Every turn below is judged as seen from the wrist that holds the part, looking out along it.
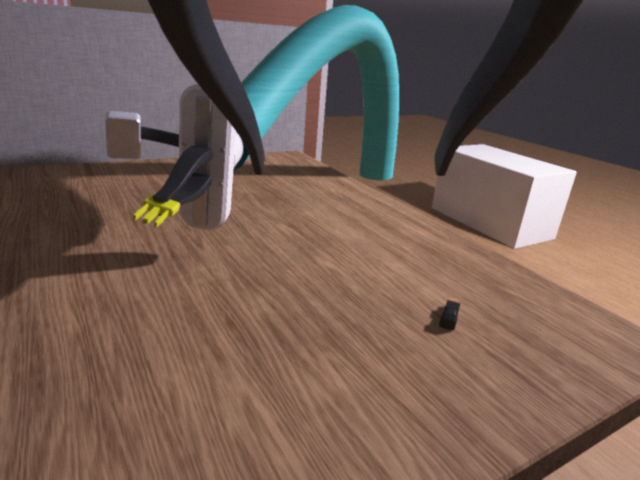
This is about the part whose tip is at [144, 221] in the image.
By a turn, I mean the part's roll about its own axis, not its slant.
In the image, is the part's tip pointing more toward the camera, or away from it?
Toward

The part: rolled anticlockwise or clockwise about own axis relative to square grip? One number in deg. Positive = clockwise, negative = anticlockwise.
-9.4
